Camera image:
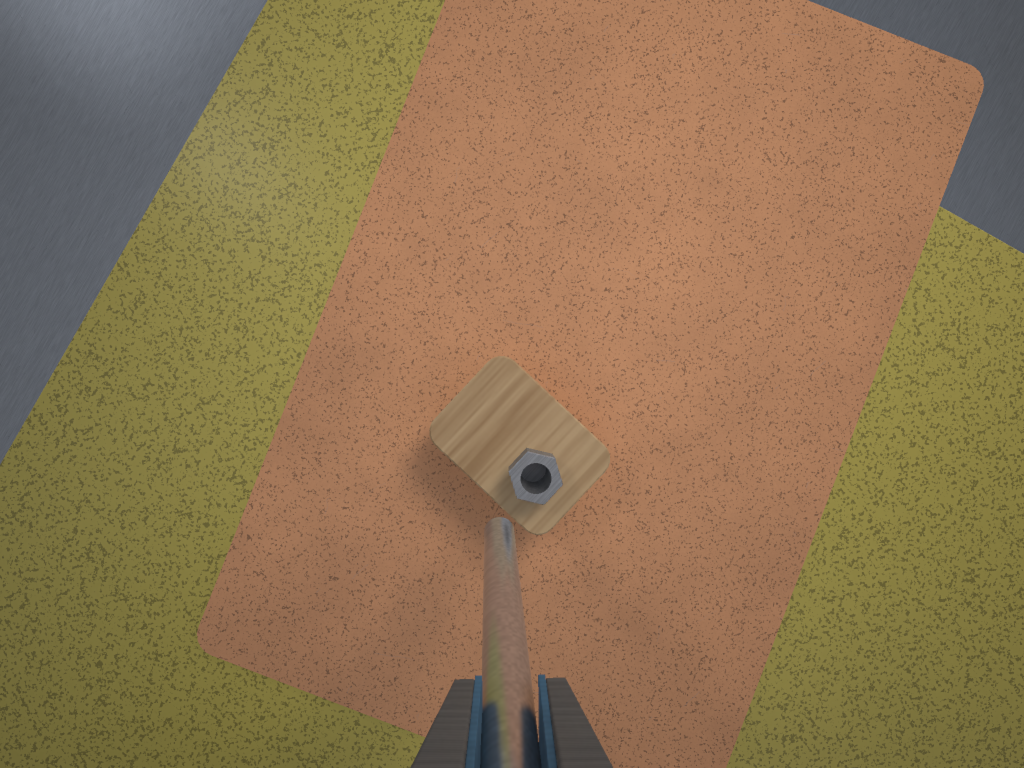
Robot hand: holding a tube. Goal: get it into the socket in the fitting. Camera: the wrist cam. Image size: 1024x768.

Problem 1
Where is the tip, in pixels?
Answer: (499, 530)
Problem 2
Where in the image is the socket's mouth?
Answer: (536, 478)
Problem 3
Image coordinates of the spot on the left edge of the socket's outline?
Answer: (520, 478)
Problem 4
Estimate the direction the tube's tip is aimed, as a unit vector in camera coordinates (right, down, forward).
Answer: [-0.05, -0.20, 0.98]
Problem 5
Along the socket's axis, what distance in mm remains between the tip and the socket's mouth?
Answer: Can't tell exactly from nearly end-on: probably 0 to 17 mm. A side view would help.
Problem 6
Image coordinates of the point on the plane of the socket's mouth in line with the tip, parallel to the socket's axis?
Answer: (499, 520)
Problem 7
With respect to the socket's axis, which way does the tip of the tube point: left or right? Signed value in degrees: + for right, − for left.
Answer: -3
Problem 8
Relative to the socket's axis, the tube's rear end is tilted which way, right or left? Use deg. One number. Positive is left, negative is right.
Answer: -3
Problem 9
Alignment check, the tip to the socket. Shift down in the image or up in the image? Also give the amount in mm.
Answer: 17.2 mm up
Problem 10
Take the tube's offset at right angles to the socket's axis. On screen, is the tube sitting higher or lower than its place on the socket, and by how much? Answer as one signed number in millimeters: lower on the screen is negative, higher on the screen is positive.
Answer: -17.2 mm
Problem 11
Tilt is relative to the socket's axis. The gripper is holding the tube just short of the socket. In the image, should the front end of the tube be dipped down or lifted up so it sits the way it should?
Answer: down
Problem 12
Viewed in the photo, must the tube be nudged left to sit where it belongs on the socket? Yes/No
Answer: No
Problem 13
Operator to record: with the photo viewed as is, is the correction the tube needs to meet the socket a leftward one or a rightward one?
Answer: Rightward
